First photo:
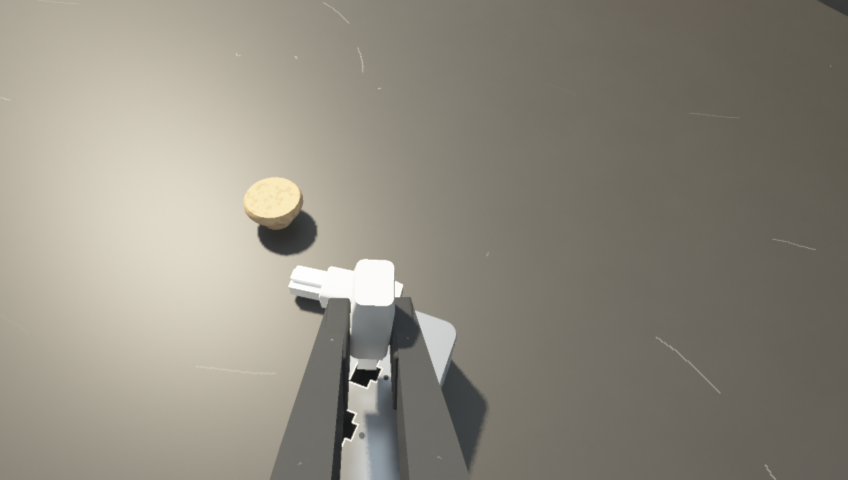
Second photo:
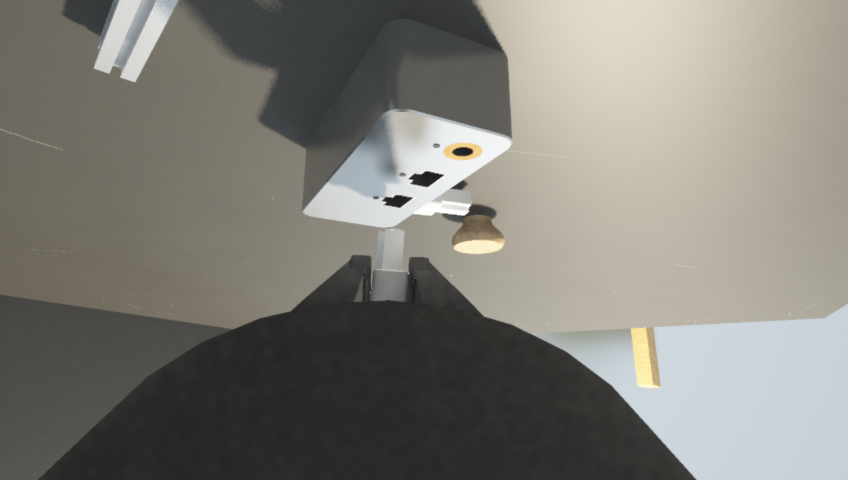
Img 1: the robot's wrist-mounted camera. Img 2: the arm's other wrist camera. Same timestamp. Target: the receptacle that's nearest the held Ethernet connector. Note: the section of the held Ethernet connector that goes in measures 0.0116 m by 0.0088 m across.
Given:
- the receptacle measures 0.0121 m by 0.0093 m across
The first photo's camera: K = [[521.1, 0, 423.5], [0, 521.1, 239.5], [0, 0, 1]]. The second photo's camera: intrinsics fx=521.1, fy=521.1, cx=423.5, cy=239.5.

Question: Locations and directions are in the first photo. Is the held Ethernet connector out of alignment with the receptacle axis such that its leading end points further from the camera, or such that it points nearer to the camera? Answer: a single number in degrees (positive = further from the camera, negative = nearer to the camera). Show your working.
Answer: Leading end at (367, 353)
30 mm back along its center line: (371, 314)
If it were straight, that would be at (365, 312)
The difference has a component of 2.3 px nearer to the camera
At about 2.87 px/mm, that's 2.3 / 2.87 = 0.8 mm
Its rear end leans asin(0.8 / 30) = 2° that way, so its leading end points further from the camera
So: 2
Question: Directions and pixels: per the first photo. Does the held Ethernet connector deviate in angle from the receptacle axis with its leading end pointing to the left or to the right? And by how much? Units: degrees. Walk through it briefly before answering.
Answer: Leading end at (367, 353)
30 mm back along its center line: (371, 314)
If it were straight, that would be at (365, 312)
The difference has a component of 5.9 px to the right
At about 3.27 px/mm, that's 5.9 / 3.27 = 1.8 mm
Its rear end leans asin(1.8 / 30) = 3° that way, so its leading end points to the left
So: Left, 3°
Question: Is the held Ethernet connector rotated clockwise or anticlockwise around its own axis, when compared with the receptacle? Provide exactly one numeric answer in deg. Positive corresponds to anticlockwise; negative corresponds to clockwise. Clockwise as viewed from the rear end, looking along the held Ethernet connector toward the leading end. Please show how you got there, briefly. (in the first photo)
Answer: Across its leading end, its midline runs from (354, 353) to (379, 354)
Matched to the receptacle, that would run from (355, 349) to (378, 358)
So it's rolled about 21° anticlockwise
So: 21
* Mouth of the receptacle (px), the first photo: (364, 369)
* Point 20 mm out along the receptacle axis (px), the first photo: (363, 346)
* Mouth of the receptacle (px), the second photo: (398, 201)
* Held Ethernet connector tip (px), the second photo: (394, 234)
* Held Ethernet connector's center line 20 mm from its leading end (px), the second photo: (389, 289)
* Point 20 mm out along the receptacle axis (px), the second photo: (397, 255)
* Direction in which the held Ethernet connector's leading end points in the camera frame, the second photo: [0.06, -0.95, 0.32]
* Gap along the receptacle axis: 12.2 mm
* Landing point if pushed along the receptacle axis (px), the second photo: (394, 202)
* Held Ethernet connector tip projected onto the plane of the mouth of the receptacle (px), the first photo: (368, 367)
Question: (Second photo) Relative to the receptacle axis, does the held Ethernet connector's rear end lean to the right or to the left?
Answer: Left
